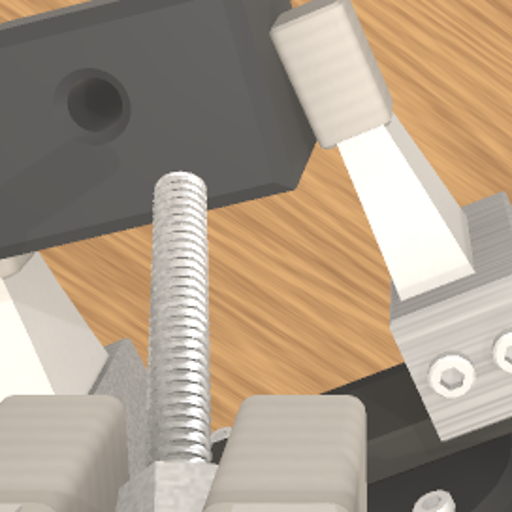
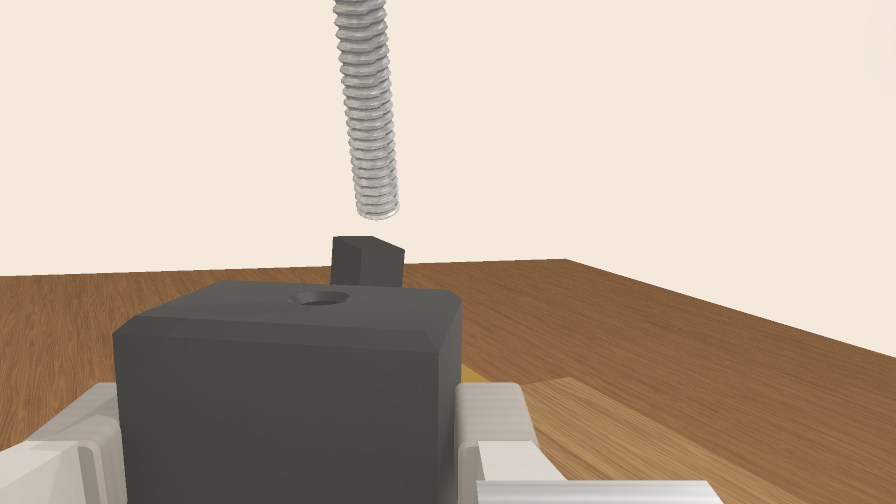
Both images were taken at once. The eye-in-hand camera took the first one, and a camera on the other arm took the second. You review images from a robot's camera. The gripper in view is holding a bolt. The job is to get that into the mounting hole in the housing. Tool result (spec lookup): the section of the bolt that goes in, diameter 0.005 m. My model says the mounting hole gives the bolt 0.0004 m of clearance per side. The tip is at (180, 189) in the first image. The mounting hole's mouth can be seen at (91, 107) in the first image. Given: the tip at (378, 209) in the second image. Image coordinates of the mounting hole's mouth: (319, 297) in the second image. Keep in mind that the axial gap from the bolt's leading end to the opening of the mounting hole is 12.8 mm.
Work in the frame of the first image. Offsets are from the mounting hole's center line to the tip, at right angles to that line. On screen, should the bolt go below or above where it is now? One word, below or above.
above

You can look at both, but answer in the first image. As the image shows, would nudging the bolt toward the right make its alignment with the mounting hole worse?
Yes

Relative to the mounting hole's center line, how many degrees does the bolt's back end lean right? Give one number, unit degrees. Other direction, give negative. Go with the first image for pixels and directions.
9

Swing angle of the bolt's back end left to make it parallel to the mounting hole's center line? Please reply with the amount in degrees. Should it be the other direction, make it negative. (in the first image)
9

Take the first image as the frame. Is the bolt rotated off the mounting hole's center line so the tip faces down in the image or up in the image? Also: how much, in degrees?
up, 27°

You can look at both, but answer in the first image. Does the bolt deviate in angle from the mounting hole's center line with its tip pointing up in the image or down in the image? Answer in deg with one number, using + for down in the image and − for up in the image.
-27

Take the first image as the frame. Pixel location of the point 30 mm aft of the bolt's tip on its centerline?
(178, 457)

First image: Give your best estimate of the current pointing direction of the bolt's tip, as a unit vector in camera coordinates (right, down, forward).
[-0.16, -0.65, 0.74]

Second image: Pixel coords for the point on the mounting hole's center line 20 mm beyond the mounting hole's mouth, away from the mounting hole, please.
(316, 145)

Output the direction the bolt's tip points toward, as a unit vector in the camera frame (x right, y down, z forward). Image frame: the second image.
[0.02, 0.79, 0.62]

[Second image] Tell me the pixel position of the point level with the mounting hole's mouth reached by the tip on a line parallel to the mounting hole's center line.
(379, 317)

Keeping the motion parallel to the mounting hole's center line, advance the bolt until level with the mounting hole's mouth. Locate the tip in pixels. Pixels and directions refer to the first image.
(206, 158)

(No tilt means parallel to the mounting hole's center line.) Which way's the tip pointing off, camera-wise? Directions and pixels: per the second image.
Away from the camera.
